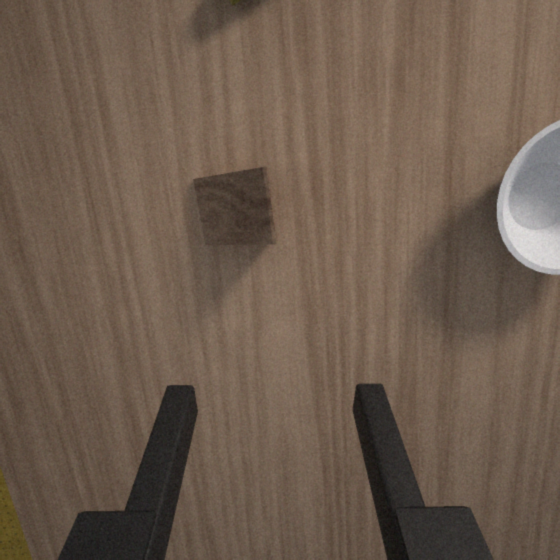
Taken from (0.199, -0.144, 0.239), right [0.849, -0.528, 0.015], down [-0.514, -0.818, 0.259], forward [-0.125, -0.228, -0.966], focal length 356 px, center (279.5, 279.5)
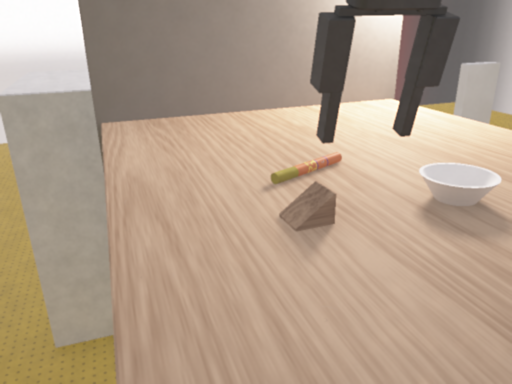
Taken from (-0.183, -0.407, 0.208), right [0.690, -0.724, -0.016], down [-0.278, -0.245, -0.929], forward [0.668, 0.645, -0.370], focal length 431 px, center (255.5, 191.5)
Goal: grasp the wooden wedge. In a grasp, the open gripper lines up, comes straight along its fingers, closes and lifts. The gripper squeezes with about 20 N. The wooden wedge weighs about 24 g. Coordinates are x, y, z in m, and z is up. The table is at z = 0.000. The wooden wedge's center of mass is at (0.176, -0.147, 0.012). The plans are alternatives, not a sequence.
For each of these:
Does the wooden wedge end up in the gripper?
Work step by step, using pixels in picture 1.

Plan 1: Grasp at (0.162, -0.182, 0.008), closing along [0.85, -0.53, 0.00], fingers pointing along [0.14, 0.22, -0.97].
Open fingertips: (208, 266) and (304, 265)
Their height above the table: 0.008 m
Way in: clear.
Between the pads: nothing. They close 0.007 m to the side of it.
Answer: No

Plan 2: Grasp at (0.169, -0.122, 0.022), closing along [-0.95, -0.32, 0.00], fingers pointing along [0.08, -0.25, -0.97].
Open fingertips: (177, 220) and (244, 132)
Their height above the table: 0.022 m
Way in: clear.
Between the pads: nothing. They close 0.002 m short of it.
Answer: No
